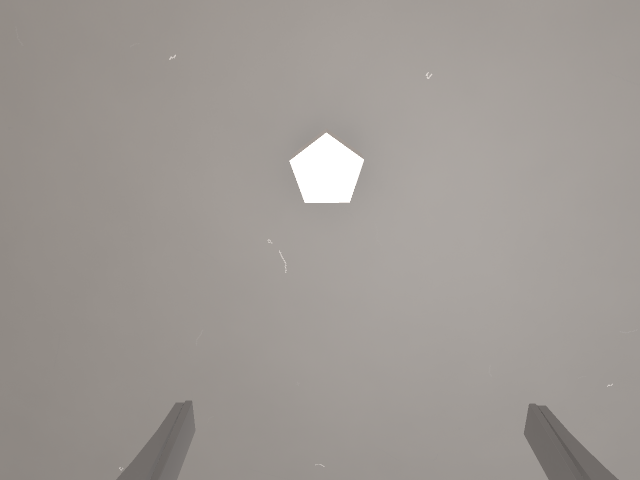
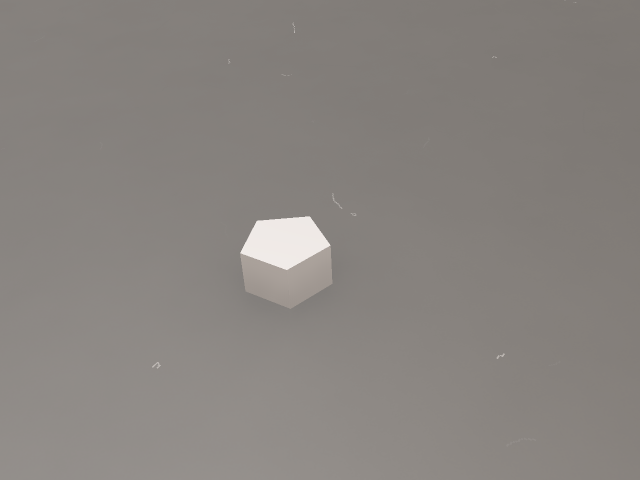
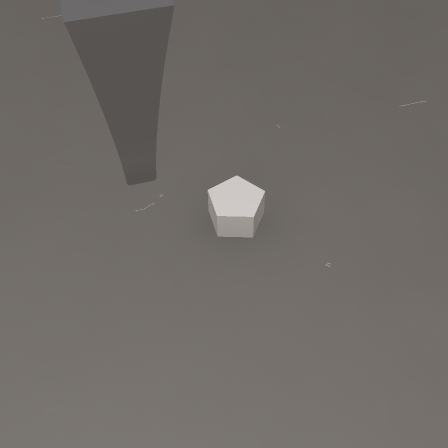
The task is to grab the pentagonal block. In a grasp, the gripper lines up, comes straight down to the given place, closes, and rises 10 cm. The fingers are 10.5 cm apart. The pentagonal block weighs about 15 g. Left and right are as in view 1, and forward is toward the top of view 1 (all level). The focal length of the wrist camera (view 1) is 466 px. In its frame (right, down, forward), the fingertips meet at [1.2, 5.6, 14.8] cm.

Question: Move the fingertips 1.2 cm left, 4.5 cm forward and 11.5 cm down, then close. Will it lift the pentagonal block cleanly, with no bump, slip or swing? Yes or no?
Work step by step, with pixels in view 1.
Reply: Open fingertips: [224, 192] and [427, 192]
Their height above the table: 0.4 cm
Way in: clear.
The fingers overlap it by 1.5 cm from their tips.
Width at the pads: 2.5 cm
Once gripped, the pads press on it about 20° from head-on.
Weight: about 15 g
Center of mass: [326, 168], 1.3 cm horizontally from the middle of where it's gripped
The pads can hold that.
Answer: Yes

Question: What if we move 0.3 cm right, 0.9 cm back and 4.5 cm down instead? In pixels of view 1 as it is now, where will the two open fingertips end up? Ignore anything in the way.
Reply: [233, 358] and [487, 360]

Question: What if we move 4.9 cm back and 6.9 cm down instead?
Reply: [241, 401] and [455, 403]

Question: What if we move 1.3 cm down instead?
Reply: [204, 389] and [510, 391]

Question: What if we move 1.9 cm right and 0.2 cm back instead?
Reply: [254, 421] and [585, 425]
